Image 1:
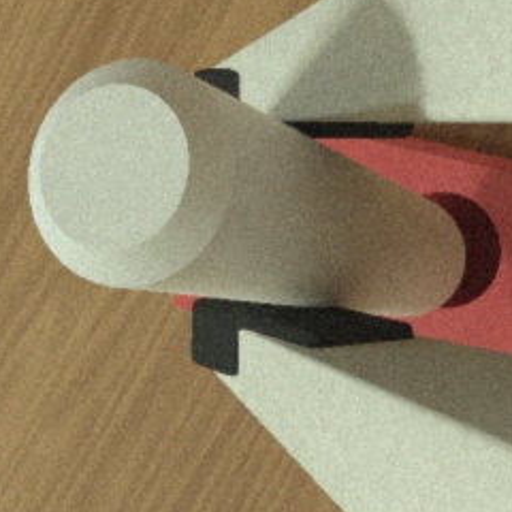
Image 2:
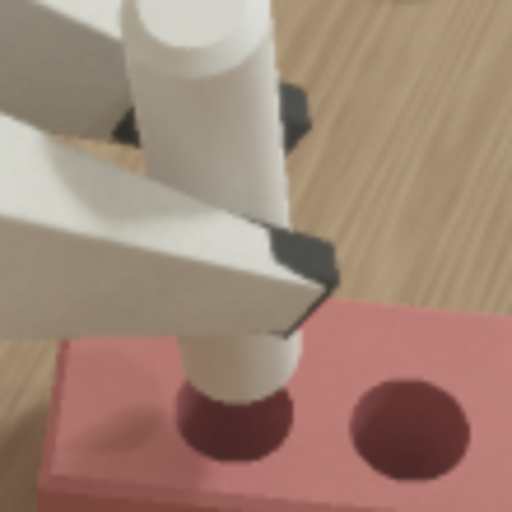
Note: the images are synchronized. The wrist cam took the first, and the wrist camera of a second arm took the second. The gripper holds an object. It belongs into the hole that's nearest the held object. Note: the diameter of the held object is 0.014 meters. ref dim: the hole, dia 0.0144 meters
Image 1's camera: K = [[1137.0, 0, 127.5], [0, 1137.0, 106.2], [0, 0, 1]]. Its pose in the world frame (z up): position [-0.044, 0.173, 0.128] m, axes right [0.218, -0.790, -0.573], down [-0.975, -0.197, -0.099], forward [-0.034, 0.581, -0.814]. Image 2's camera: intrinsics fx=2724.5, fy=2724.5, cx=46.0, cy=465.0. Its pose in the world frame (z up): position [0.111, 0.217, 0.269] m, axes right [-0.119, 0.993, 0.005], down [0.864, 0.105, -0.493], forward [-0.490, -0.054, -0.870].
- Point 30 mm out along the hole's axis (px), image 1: (341, 250)
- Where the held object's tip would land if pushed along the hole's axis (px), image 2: (234, 405)
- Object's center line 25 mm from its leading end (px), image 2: (226, 254)

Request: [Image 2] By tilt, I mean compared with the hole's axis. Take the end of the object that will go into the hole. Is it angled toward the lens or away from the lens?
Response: Away from the lens
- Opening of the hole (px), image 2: (233, 411)
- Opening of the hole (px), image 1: (442, 249)
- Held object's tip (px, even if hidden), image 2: (240, 355)
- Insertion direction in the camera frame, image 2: [0.00, 0.49, 0.87]
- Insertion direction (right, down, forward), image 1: [0.57, 0.10, 0.81]
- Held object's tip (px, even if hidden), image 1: (407, 256)

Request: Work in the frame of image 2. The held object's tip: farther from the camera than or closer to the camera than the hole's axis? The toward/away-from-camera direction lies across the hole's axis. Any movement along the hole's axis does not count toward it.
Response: Farther

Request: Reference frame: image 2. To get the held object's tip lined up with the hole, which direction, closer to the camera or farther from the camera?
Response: Closer
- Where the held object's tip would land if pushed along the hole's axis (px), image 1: (441, 255)
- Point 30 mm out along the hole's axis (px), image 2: (251, 272)
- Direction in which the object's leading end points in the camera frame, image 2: [0.12, 0.40, 0.91]
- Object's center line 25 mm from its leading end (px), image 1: (346, 238)
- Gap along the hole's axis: 11.3 mm

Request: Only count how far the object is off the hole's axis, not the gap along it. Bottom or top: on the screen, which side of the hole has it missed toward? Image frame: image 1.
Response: bottom

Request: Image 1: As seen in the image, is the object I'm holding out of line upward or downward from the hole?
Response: downward
